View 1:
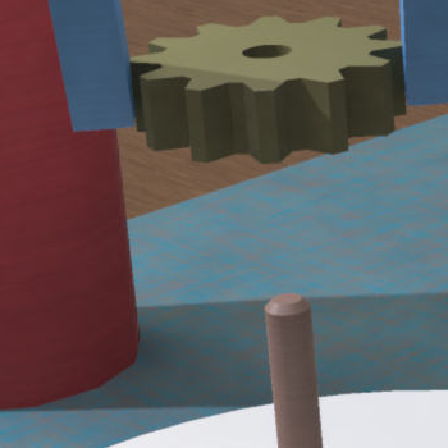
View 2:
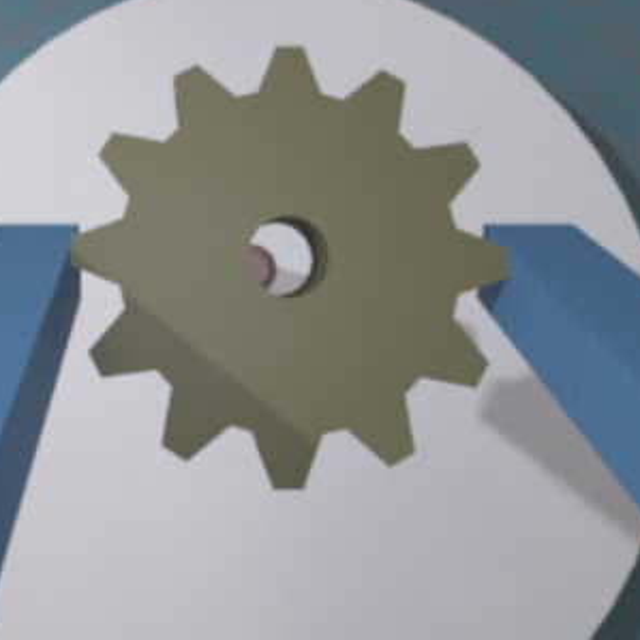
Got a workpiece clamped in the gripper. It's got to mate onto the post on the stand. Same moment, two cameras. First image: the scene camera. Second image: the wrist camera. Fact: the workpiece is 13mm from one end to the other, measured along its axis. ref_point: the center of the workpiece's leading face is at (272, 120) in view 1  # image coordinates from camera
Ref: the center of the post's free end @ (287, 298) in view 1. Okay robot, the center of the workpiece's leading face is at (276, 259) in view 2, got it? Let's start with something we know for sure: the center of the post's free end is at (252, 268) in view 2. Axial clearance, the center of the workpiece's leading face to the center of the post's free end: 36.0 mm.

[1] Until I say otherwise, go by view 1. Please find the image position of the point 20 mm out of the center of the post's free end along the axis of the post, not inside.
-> (278, 201)
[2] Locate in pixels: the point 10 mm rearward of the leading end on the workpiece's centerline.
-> (268, 69)
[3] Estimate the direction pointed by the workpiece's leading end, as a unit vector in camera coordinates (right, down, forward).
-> [0.03, 0.93, 0.35]
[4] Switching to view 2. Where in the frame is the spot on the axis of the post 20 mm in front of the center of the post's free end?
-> (262, 266)
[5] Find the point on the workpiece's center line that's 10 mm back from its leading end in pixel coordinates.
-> (285, 257)
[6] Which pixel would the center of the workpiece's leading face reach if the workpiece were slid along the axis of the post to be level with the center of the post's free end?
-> (254, 265)
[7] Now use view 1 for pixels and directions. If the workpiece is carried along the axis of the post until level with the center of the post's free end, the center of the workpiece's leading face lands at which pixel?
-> (288, 297)
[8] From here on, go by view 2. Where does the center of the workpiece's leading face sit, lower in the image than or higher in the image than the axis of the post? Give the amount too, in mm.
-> Higher, 0.6 mm
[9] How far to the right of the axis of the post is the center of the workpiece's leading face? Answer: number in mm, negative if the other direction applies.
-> 0.3
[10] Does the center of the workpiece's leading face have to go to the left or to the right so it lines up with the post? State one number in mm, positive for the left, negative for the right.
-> 0.3
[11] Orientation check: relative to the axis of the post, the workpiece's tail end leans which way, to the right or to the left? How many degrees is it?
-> 0°
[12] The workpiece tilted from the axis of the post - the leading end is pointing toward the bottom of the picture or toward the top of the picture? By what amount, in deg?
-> 0°
